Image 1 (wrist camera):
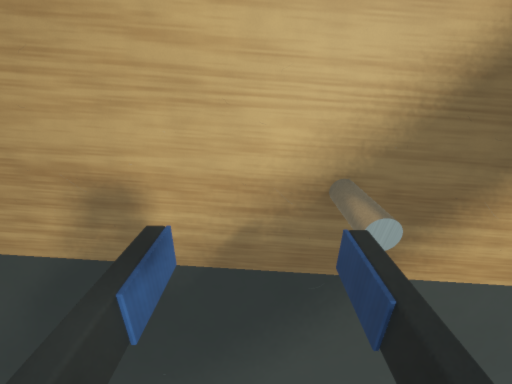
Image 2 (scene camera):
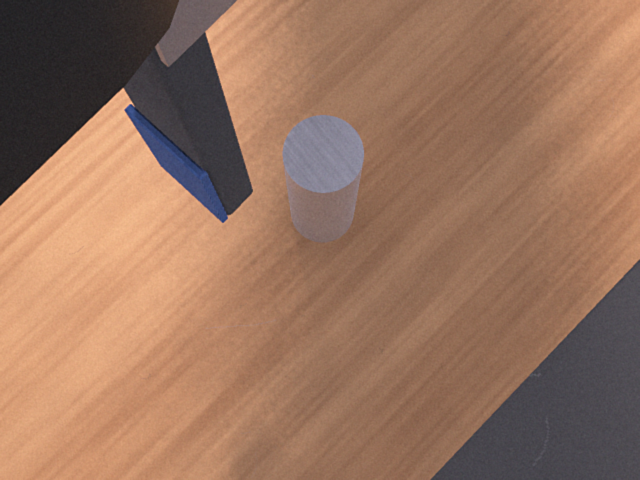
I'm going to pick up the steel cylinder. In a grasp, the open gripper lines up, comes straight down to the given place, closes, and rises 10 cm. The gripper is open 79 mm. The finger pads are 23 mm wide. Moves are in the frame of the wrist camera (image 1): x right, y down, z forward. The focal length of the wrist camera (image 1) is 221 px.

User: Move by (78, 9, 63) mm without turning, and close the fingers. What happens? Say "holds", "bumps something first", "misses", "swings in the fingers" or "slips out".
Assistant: slips out

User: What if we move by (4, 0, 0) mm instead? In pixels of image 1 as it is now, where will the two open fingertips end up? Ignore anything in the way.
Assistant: (181, 245) and (346, 249)

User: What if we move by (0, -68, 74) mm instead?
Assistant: (207, 140) and (304, 142)
